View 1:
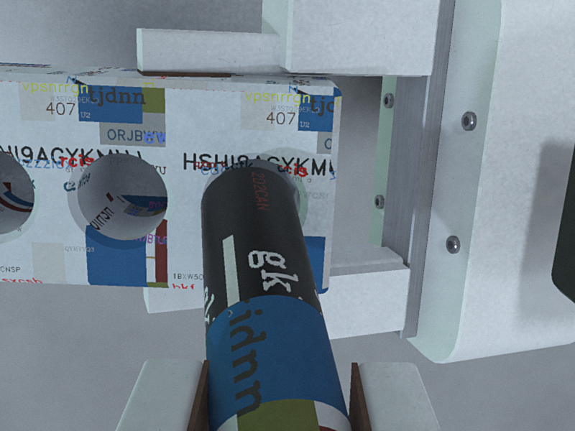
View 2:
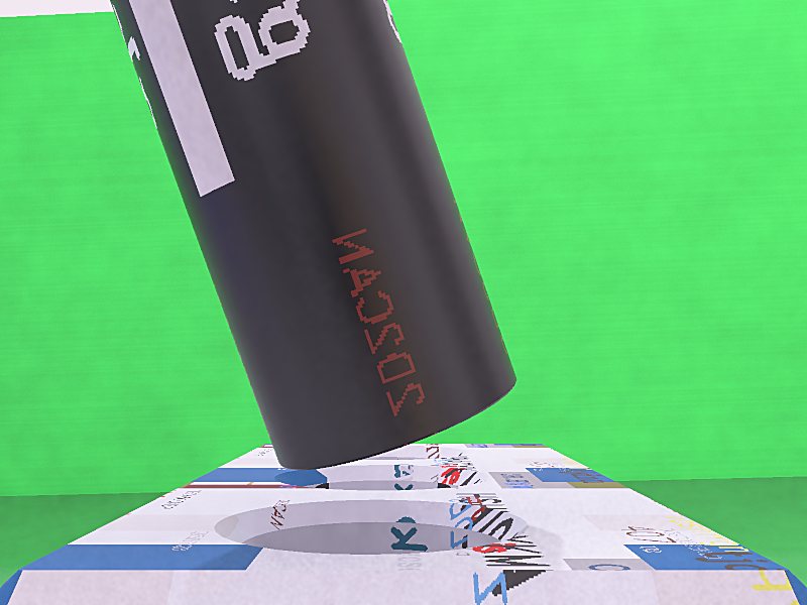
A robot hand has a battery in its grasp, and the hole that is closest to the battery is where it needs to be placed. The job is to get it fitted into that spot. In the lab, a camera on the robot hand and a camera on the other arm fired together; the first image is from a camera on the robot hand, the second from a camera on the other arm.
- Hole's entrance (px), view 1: (255, 205)
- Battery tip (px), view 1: (247, 205)
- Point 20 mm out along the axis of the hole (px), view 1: (250, 231)
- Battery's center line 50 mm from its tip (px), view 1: (273, 386)
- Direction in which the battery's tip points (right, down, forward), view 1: [-0.13, -0.59, 0.79]
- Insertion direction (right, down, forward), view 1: [0.00, -0.29, 0.96]
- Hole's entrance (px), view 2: (372, 522)
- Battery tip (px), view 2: (399, 421)
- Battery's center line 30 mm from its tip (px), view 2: (278, 78)
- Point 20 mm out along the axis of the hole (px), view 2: (372, 279)
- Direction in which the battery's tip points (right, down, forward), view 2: [0.33, 0.94, 0.07]
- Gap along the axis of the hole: 8 mm
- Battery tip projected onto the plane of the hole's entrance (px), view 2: (399, 519)
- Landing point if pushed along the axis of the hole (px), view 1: (249, 195)
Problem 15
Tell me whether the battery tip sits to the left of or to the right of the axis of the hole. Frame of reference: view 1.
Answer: Left
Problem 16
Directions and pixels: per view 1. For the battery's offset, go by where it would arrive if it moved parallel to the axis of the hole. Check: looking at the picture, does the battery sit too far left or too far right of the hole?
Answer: Too far left
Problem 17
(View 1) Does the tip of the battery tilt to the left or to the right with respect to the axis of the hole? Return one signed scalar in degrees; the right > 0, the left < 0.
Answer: -11
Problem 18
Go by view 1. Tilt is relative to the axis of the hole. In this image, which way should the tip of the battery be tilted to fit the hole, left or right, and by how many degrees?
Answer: Right, 11 degrees
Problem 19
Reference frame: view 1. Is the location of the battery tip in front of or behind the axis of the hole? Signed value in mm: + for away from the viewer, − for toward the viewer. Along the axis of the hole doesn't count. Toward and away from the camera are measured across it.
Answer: -2
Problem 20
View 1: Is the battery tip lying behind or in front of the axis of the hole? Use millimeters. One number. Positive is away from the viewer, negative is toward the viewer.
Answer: -2
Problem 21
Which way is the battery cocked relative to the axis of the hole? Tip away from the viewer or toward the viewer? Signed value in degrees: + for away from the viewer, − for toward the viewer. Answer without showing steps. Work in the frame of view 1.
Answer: -18
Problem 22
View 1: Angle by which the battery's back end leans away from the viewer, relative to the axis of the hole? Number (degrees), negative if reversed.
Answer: +18
